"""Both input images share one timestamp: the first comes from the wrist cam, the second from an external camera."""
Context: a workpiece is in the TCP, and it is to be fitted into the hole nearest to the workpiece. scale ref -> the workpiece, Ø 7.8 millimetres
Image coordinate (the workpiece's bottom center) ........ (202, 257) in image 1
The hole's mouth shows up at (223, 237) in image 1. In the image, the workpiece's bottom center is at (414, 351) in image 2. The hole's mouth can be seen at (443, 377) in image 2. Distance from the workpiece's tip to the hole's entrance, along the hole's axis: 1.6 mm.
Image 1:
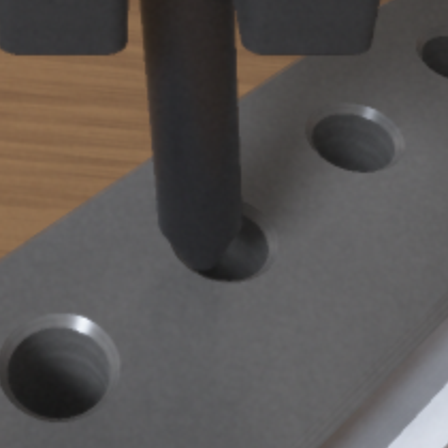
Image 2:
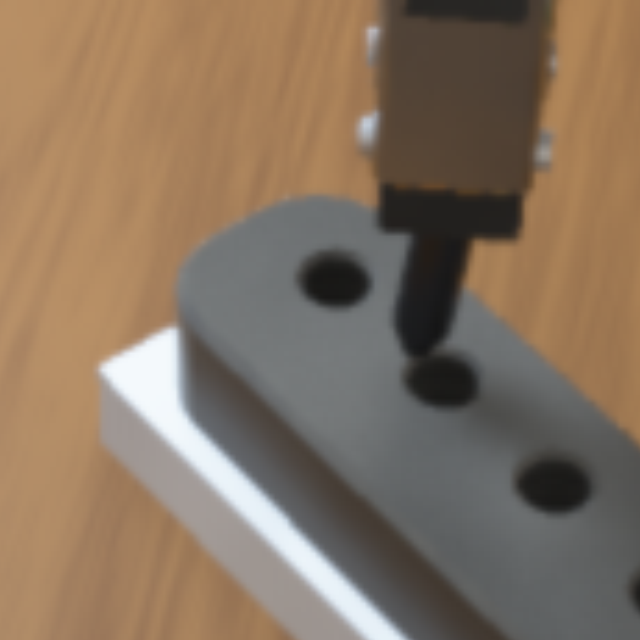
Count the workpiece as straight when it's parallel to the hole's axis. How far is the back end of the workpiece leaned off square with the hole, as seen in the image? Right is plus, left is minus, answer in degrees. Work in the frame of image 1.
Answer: -9°

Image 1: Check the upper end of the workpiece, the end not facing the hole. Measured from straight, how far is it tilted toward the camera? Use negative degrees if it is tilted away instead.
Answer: -6°

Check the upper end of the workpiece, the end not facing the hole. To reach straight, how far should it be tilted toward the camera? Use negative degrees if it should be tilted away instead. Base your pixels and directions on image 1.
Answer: 6°

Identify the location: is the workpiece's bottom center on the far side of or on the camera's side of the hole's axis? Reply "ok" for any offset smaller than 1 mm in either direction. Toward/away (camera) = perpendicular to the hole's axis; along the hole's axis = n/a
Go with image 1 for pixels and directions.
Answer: camera's side

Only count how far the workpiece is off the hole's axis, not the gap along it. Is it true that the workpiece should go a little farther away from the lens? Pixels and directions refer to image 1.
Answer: Yes

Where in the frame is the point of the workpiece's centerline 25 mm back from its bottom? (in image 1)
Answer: (188, 32)

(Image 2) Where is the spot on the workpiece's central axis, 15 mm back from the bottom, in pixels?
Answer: (437, 258)

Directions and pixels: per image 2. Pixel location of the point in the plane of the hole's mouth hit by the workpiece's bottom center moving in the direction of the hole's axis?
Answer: (414, 360)

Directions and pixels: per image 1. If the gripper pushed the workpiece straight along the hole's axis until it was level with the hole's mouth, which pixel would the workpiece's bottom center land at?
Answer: (200, 268)

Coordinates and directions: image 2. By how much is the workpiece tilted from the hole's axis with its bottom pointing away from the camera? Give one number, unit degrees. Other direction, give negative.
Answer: -7

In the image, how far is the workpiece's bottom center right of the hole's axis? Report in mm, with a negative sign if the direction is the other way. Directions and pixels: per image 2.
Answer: -3.8

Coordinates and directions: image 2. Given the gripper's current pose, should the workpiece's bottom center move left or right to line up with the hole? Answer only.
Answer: right
